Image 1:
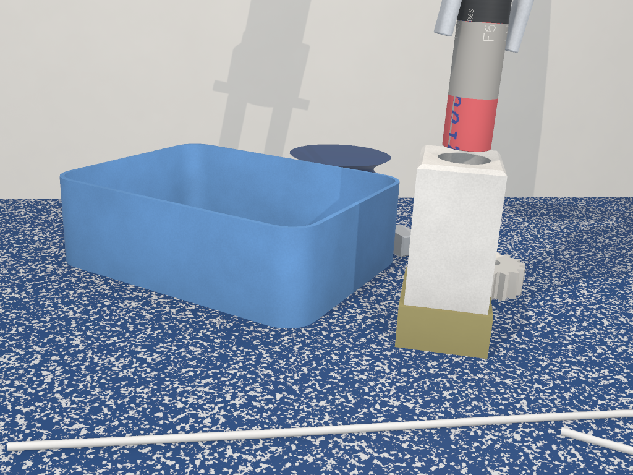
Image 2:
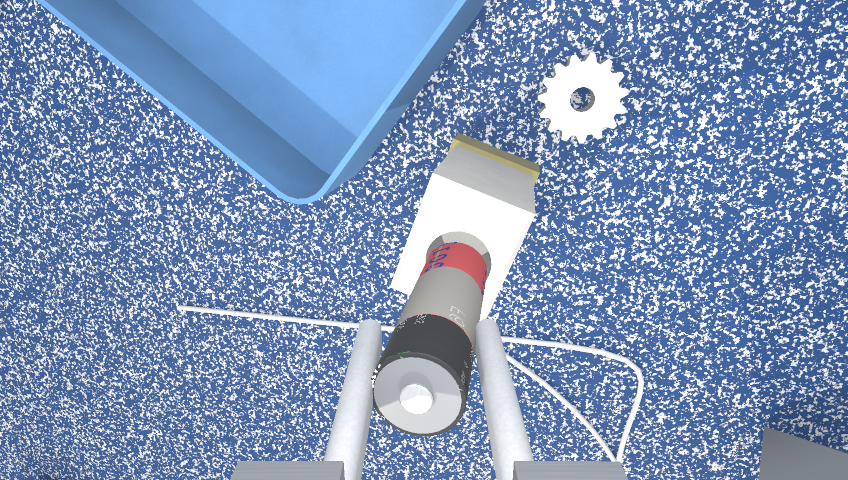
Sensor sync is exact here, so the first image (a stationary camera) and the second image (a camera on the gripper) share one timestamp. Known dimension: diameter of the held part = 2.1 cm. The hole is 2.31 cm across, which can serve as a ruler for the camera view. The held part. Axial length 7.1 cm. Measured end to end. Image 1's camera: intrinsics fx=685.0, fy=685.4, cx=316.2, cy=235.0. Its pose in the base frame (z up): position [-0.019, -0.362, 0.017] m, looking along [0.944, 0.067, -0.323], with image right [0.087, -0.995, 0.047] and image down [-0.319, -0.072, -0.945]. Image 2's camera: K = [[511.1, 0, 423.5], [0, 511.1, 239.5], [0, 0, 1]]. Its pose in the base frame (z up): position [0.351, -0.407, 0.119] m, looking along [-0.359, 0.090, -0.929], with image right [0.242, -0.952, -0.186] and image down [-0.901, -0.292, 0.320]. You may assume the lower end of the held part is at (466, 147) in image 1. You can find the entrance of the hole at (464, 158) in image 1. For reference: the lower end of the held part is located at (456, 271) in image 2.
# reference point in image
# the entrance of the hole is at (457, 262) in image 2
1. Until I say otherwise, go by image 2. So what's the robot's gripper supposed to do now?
Shift the held part 1 mm toward the camera. Then push it straight in.
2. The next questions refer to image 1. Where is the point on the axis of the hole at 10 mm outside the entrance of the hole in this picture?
(466, 135)
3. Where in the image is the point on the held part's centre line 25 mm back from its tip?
(473, 89)
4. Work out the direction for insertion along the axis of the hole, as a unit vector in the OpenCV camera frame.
[-0.05, 0.95, 0.32]
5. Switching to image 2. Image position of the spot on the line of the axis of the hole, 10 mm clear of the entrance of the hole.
(454, 273)
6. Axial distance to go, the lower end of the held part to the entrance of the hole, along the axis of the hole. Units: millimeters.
5 mm
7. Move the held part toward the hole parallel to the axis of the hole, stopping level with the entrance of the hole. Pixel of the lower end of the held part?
(457, 265)
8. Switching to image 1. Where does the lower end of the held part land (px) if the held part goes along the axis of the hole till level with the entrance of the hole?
(464, 158)
